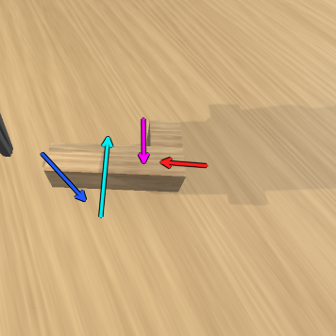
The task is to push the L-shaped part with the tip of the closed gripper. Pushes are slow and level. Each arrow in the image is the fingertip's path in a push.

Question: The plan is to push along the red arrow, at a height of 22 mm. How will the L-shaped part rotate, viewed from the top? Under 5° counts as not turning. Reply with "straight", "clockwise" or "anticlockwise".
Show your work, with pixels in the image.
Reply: The push goes from (205, 165) to (162, 162).
In the image, it goes mostly left.
The center of mass is at (126, 162).
The push's line passes through the center of mass.
Pushing left, through the center of mass, slides it with almost no turn.
Answer: straight
